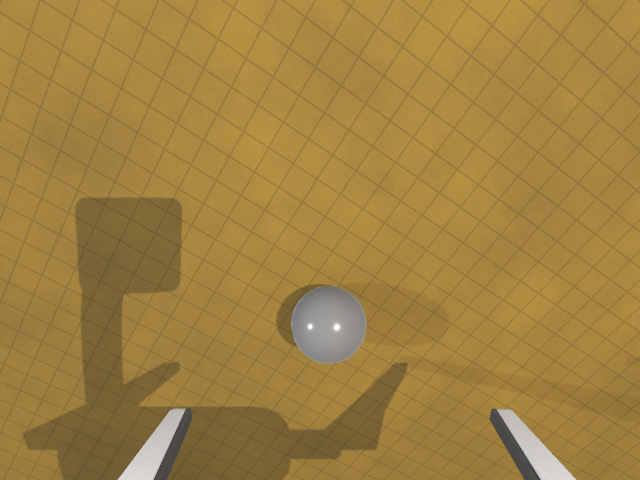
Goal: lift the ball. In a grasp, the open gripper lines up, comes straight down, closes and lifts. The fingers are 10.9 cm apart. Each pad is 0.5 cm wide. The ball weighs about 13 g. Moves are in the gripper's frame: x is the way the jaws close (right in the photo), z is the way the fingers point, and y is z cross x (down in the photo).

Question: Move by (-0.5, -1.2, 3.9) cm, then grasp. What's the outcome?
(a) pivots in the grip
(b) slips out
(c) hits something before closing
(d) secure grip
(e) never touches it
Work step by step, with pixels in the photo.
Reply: Open fingertips: (207, 324) and (444, 326)
Their height above the table: 1.9 cm
Way in: clear.
The fingers overlap it by 1.6 cm from their tips.
Width at the pads: 3.4 cm
Once gripped, the pads press on it about 10° from head-on.
Weight: about 13 g
Center of mass: (328, 323), 0.0 cm horizontally from the middle of where it's gripped
The pads can hold that.
Answer: d
